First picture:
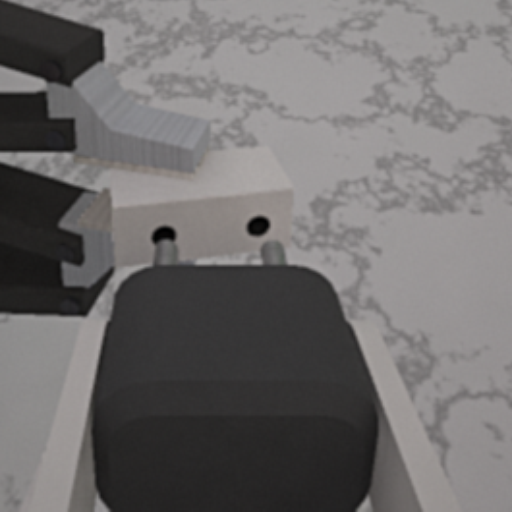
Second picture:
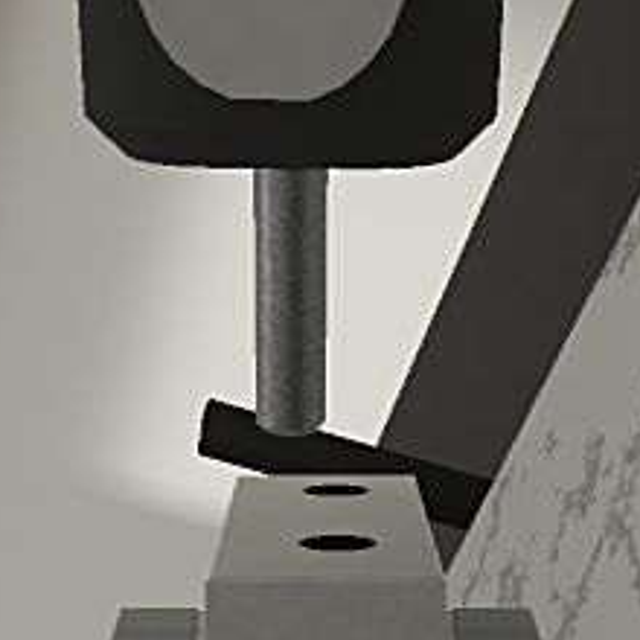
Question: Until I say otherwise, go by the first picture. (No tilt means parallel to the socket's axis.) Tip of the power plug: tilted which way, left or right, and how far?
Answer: 10° to the right
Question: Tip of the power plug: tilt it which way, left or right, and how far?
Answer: 10° to the left
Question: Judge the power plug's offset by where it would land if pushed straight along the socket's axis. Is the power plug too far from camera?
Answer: No
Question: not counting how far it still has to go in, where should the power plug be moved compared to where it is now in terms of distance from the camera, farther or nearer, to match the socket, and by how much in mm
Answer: farther, 3 mm
